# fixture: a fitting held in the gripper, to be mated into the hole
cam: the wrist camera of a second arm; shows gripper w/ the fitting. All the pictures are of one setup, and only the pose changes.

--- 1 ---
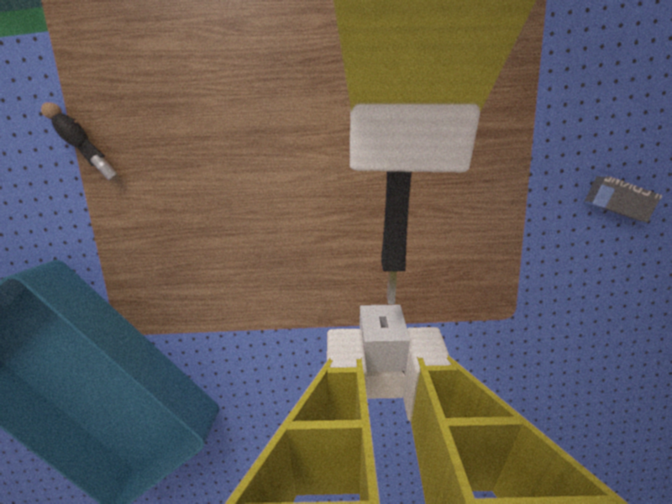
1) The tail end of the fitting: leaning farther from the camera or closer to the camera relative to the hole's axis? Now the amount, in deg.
5° farther
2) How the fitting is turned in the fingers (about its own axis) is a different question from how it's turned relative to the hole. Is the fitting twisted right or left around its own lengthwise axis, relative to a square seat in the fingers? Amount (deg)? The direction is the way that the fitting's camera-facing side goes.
4° right
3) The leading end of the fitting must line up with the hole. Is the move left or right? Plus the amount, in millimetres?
1 mm left
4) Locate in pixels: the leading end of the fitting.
(390, 300)
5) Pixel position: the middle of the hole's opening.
(383, 322)
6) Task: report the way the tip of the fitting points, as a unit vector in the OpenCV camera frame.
[0.01, 0.91, 0.42]

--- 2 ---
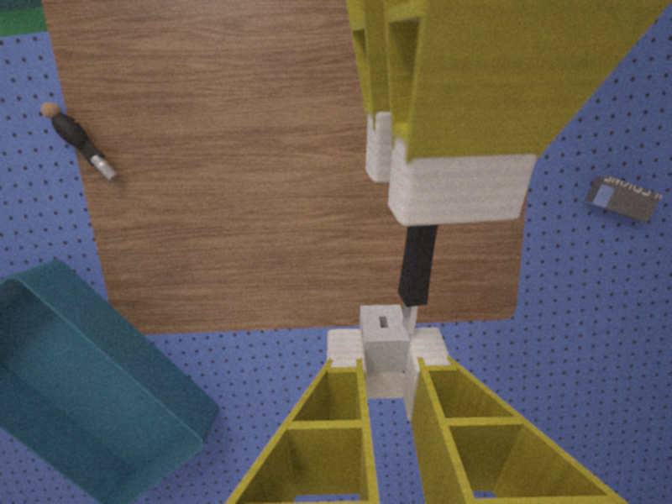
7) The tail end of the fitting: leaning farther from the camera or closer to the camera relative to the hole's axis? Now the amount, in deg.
1° closer
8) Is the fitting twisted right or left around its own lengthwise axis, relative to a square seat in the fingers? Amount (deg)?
4° right
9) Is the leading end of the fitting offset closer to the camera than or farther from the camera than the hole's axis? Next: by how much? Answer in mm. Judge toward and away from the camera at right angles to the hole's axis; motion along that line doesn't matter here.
2 mm closer
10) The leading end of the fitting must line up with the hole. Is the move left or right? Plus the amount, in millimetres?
6 mm left
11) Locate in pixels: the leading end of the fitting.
(407, 328)
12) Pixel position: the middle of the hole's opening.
(383, 322)
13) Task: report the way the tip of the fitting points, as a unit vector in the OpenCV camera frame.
[0.00, 0.86, 0.52]

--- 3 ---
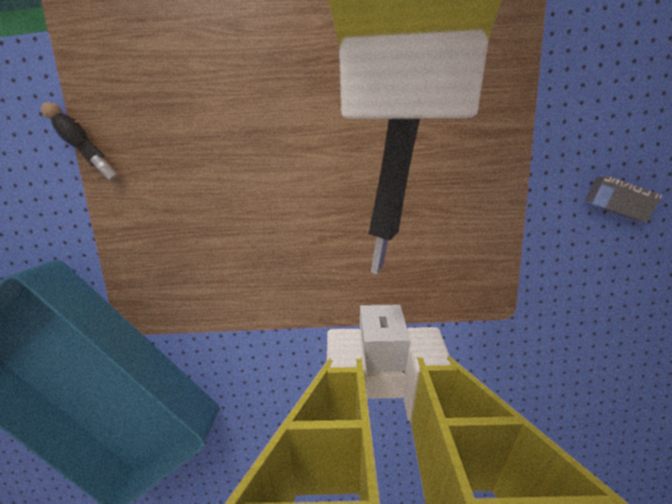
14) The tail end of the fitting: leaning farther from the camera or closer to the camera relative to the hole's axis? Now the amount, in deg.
2° farther
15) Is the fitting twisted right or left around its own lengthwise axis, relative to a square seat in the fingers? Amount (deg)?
16° left
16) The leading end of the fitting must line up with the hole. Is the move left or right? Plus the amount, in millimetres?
3 mm right
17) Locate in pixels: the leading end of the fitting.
(377, 269)
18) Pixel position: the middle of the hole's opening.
(383, 322)
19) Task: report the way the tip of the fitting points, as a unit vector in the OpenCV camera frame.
[-0.10, 0.87, 0.49]
